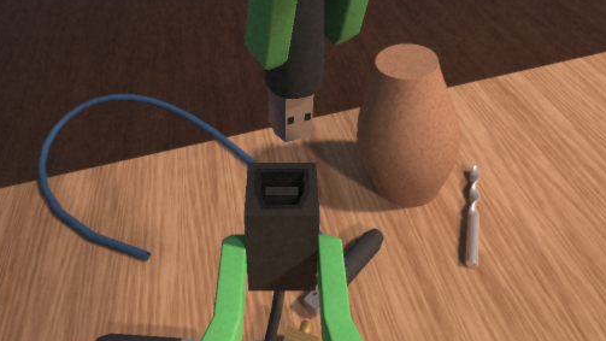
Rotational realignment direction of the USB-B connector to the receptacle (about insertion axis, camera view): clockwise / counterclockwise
clockwise

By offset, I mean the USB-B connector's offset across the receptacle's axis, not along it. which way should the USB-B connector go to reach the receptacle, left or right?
left

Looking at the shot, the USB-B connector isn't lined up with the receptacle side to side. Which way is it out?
Right

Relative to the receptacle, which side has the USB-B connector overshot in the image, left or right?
Right

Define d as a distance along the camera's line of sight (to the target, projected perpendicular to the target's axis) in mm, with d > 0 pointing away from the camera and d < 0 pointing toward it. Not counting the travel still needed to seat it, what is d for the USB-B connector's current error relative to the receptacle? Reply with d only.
10.3

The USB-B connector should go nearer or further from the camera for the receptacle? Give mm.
Nearer, 10.3 mm.

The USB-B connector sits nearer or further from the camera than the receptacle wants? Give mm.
Further, 10.3 mm.
